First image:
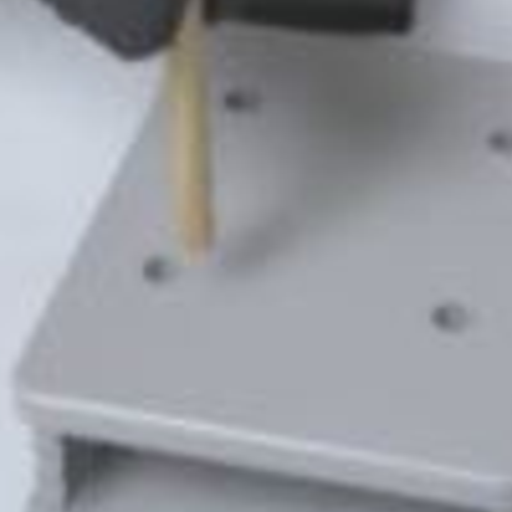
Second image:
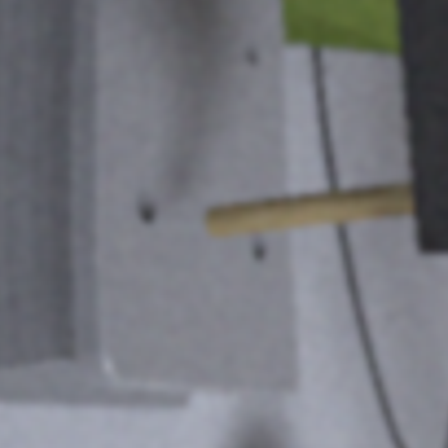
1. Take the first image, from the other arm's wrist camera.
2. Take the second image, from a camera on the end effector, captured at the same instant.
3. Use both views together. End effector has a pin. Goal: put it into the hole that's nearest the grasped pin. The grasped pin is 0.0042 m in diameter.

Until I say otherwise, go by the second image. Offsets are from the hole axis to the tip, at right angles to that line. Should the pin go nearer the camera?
Yes
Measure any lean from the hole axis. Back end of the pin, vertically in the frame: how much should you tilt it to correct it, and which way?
3°, up
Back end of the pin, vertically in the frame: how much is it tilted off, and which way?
3°, down
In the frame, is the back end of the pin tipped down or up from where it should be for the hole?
down
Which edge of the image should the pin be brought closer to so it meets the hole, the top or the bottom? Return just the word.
top
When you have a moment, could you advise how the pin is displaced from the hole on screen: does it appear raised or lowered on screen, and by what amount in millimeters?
Lowered, 4 mm
